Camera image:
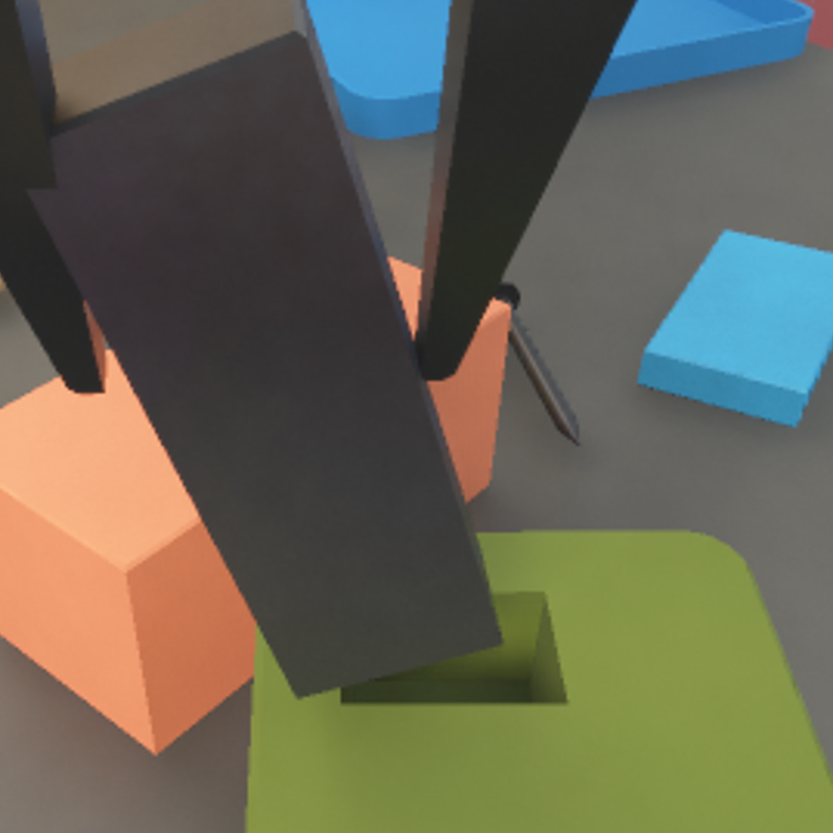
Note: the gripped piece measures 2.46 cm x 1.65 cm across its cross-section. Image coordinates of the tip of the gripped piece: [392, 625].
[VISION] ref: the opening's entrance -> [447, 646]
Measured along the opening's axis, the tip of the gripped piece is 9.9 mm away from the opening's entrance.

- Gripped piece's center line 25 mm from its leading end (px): [327, 468]
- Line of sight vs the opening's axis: 43.6°
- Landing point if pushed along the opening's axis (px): [389, 680]
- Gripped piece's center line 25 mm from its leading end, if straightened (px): [402, 458]
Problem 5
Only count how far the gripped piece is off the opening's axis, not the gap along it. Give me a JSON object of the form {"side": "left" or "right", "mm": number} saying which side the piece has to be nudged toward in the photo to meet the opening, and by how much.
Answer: {"side": "right", "mm": 7.0}
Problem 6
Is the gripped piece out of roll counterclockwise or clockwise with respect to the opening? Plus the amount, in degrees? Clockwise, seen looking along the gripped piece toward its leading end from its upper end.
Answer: Counterclockwise, 3.2°
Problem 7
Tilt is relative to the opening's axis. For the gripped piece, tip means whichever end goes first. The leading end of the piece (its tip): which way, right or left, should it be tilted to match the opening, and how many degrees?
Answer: Left, 18.0°
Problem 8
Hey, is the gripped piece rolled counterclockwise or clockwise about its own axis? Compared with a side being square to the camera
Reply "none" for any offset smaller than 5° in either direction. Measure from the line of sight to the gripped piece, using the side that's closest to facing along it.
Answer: Clockwise
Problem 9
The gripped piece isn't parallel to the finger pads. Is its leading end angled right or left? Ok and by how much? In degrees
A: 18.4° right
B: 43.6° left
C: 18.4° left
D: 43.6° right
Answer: A
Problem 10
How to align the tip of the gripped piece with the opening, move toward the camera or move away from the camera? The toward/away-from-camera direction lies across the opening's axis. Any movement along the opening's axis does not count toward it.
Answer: Away
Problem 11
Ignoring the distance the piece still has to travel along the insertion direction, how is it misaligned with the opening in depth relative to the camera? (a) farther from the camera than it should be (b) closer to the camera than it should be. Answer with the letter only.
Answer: b
